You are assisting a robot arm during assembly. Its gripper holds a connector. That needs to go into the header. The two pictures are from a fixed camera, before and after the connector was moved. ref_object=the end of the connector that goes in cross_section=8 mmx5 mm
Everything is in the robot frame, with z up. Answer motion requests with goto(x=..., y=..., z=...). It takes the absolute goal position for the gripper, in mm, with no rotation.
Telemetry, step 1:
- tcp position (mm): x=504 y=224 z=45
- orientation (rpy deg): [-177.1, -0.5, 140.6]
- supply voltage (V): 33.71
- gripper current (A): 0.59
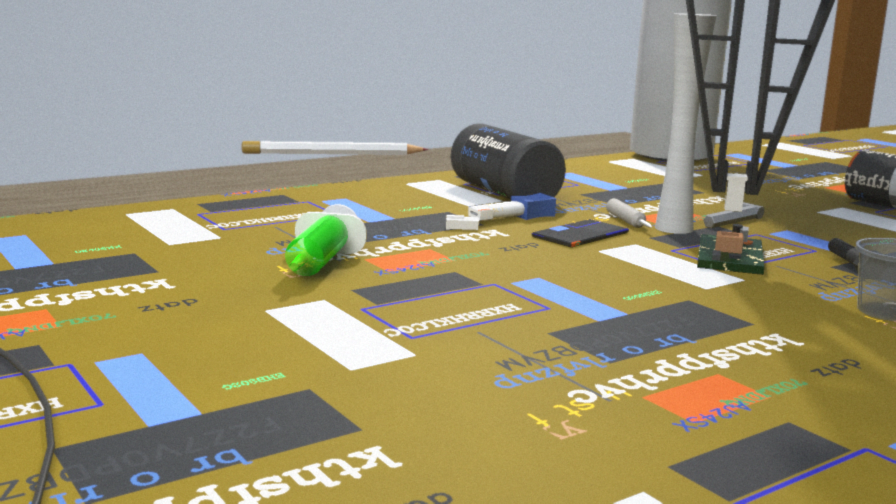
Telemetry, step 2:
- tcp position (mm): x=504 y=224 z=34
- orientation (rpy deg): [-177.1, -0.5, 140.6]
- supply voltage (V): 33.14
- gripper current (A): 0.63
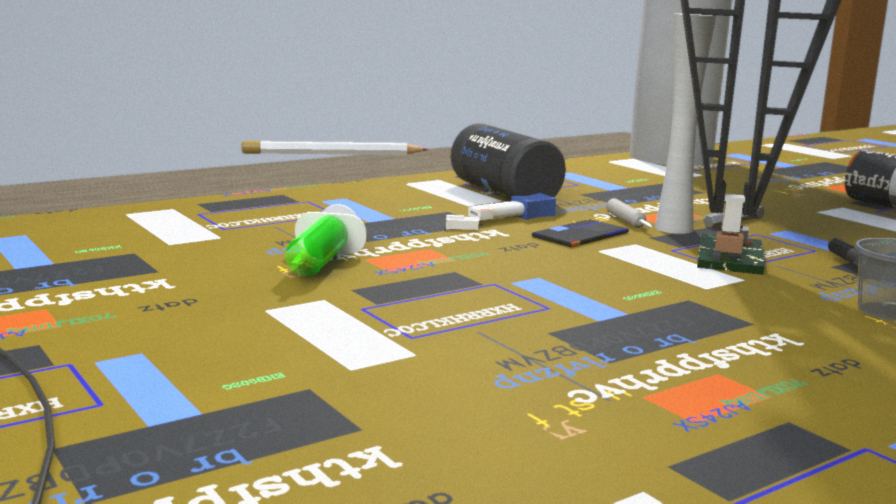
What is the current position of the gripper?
x=504 y=224 z=34

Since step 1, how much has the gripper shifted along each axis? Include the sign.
x=0 y=0 z=-11
